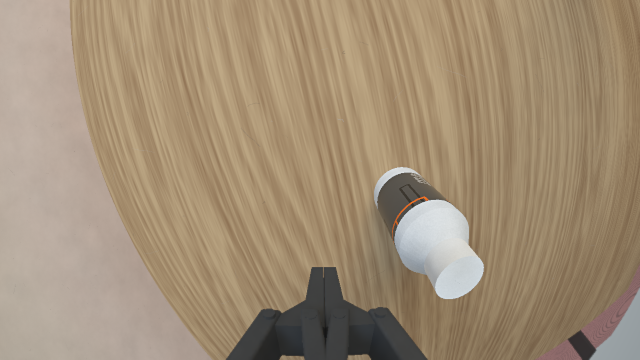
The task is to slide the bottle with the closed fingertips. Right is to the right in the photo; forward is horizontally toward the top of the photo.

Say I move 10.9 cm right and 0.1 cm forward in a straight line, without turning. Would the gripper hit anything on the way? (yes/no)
yes
